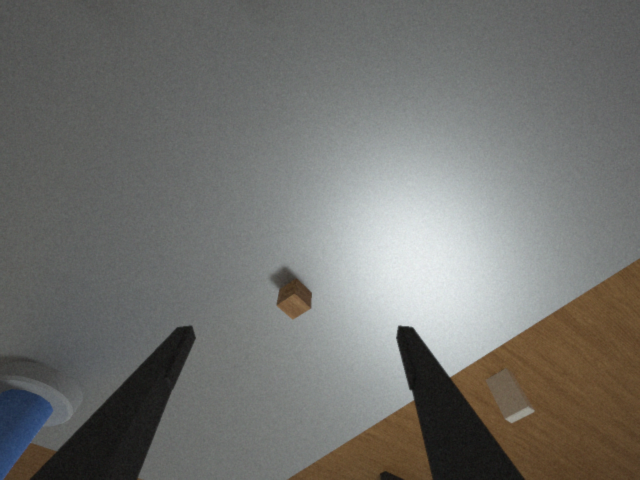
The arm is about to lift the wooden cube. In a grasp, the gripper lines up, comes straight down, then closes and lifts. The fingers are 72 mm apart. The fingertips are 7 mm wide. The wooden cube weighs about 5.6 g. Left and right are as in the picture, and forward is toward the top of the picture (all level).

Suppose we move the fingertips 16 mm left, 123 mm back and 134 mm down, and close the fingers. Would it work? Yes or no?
No

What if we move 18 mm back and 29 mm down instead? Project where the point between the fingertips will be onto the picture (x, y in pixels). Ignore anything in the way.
(301, 312)

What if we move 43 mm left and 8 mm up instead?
(164, 349)

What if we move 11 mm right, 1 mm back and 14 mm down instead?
(325, 306)

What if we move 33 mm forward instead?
(291, 252)
